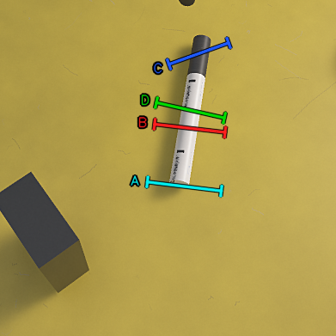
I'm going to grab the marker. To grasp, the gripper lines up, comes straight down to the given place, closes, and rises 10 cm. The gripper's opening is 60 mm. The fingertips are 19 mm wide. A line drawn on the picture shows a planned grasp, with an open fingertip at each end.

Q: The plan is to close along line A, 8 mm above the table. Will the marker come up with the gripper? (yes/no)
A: yes
